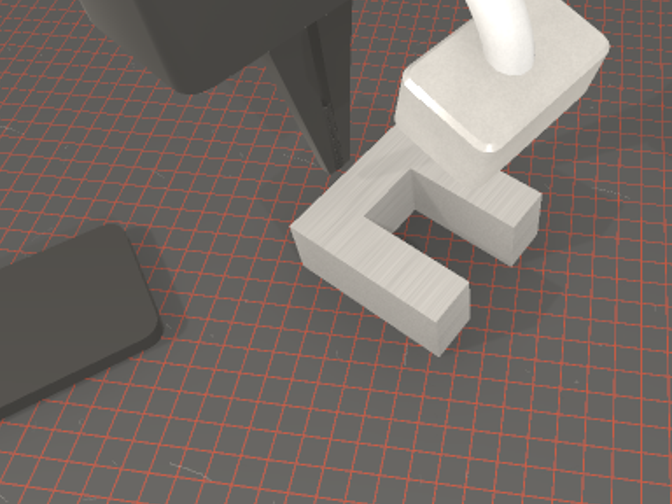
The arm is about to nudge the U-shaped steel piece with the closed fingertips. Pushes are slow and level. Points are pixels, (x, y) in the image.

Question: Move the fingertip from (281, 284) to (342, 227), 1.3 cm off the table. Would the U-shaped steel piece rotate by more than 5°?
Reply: Yes.
